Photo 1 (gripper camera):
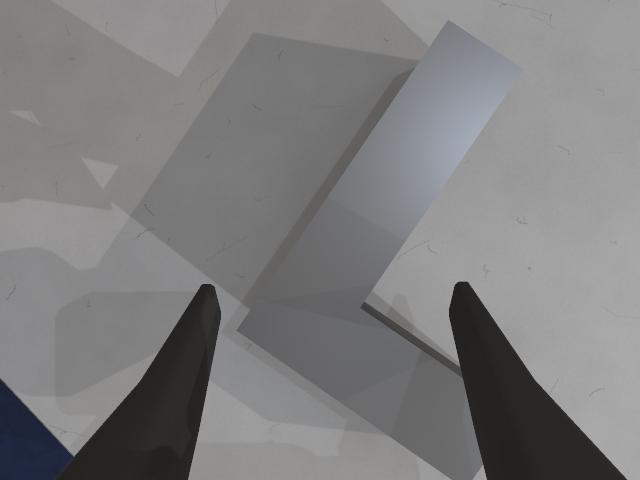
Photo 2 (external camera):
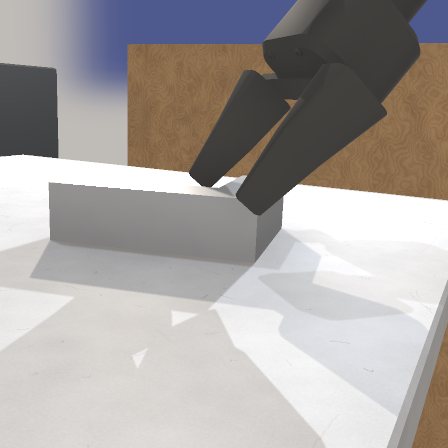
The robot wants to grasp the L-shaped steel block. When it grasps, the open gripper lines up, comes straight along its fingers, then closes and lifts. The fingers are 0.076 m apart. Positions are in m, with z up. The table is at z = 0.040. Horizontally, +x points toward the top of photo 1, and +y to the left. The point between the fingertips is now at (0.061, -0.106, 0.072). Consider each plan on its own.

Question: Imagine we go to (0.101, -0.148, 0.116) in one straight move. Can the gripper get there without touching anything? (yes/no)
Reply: yes

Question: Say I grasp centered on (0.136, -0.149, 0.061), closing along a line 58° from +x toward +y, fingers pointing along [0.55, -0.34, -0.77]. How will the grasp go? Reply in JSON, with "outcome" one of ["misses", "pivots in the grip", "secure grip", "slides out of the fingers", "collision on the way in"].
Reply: {"outcome": "pivots in the grip"}

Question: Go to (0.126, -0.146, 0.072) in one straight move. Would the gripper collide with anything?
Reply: No.

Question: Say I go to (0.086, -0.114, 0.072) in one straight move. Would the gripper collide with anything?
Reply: No
